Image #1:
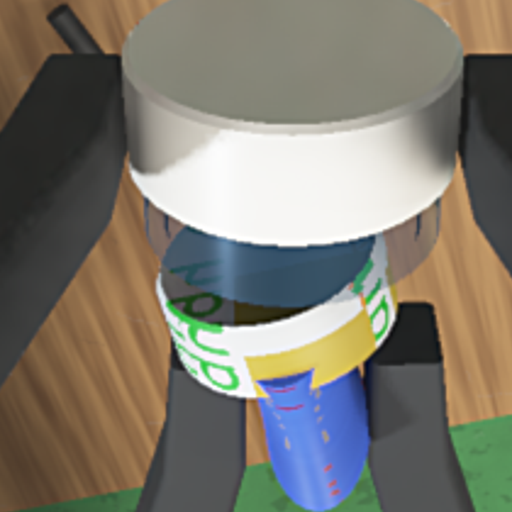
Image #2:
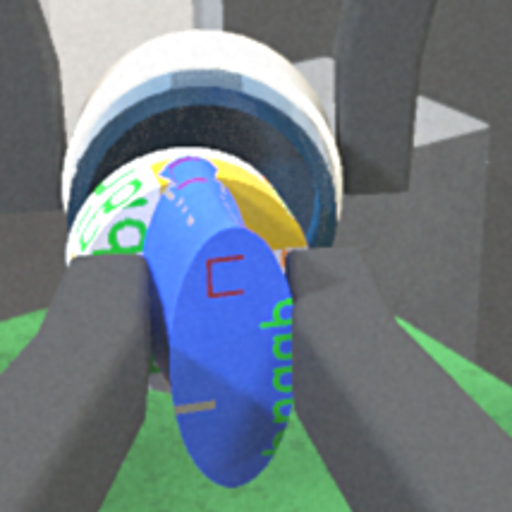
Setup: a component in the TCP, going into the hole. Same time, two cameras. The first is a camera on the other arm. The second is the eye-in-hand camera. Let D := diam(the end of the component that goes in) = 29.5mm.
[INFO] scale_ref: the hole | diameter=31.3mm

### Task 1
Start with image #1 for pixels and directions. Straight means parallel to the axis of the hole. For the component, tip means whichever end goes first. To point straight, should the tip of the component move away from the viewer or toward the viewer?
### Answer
away
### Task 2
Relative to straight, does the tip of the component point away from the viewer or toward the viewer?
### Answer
toward
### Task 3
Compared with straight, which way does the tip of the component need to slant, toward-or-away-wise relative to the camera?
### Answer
Away from the camera
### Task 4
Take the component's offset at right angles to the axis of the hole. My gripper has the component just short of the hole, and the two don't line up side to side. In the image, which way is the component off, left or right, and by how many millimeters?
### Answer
Left, 3 mm
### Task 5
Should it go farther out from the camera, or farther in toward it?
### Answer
Farther in toward the camera, 2 mm.
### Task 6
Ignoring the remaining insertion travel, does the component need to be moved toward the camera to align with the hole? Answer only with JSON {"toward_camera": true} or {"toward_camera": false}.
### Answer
{"toward_camera": true}
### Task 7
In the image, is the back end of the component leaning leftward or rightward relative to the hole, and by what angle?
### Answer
Rightward, 13°
